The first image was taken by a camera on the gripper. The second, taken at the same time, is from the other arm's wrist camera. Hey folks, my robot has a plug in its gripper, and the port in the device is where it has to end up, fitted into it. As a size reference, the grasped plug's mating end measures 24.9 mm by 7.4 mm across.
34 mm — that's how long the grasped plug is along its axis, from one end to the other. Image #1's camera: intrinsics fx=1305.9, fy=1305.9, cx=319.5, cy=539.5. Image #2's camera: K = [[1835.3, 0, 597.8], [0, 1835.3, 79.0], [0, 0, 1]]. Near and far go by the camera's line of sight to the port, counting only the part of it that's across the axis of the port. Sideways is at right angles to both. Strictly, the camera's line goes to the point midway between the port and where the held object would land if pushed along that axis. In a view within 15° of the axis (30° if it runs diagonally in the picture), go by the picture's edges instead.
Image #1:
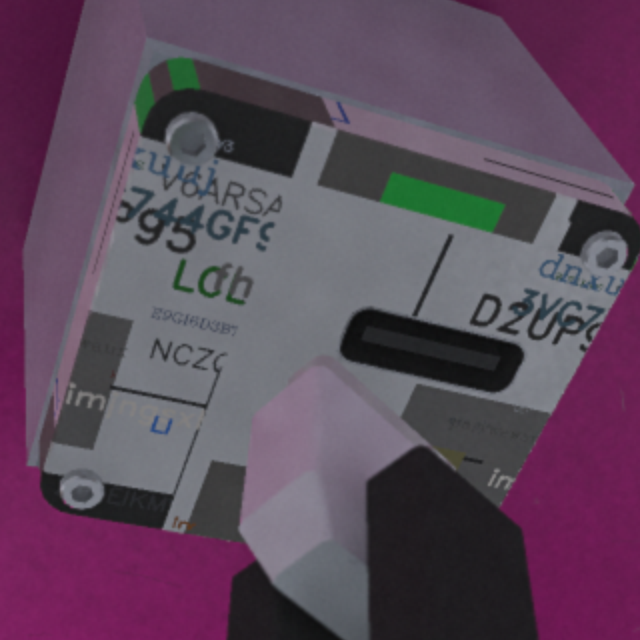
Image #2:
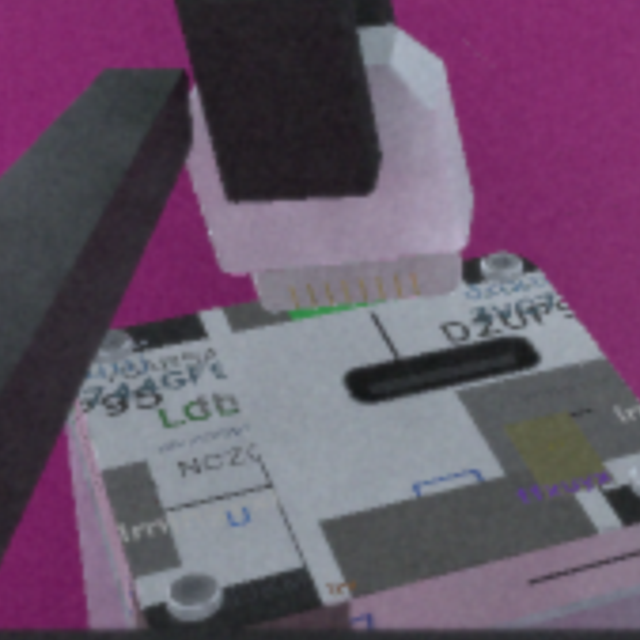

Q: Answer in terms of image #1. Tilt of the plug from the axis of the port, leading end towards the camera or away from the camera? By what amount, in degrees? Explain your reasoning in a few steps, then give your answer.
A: Leading end at (373, 430)
10 mm back along its center line: (374, 479)
If it were straight, that would be at (391, 481)
The difference has a component of 6.8 px towards the camera
At about 6.62 px/mm, that's 6.8 / 6.62 = 1.0 mm
Its back end leans asin(1.0 / 10) = 6° that way, so its leading end points away from the camera
=> Away, 6°

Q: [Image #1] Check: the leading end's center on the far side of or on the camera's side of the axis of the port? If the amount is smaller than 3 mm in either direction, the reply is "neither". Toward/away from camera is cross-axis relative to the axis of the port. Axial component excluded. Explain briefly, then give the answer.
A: Image #1: leading end at (373, 430), port at (433, 352)
Image #2: leading end at (362, 285), port at (443, 368)
Let g be the gap along the axis, d the offset away from image #1's camera, and s the offset to the right in image #1
s ≈ -10.6 mm
In image #1 it looks 5.6 mm out along the axis: 0.59 g + 0.81 d + 0.04 s = 5.6
In image #2 it looks 10.3 mm out along the axis: 0.82 g - 0.29 d + 0.49 s = 10.3
Solving: g = 17.1 mm, d = -5.0 mm
=> Camera's side

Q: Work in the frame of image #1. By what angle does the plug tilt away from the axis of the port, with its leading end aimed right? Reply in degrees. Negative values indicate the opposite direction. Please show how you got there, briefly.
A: Leading end at (373, 430)
10 mm back along its center line: (374, 479)
If it were straight, that would be at (391, 481)
The difference has a component of 15.6 px left
At about 8.69 px/mm, that's 15.6 / 8.69 = 1.8 mm
Its back end leans asin(1.8 / 10) = 10° that way, so its leading end points right
=> 10

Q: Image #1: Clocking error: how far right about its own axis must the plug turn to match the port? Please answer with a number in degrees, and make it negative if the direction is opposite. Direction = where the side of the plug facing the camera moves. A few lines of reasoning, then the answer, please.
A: Across its leading end, its midline runs from (351, 447) to (396, 413)
Matched to the port, that would run from (362, 453) to (385, 406)
So it's rolled about 25° right
=> -25
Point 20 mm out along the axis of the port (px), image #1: (473, 441)
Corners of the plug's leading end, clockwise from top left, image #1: (279, 384), (324, 347), (464, 474), (419, 506)
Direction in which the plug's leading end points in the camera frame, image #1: [0.03, -0.63, 0.78]
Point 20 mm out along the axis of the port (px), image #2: (441, 236)
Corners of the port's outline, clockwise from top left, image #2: (339, 372), (522, 333), (545, 365), (357, 407)
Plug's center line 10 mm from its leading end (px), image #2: (345, 220)
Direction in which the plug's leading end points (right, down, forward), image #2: [0.14, 0.83, 0.53]
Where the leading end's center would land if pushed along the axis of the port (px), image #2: (366, 400)
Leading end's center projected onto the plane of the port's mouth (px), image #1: (346, 353)
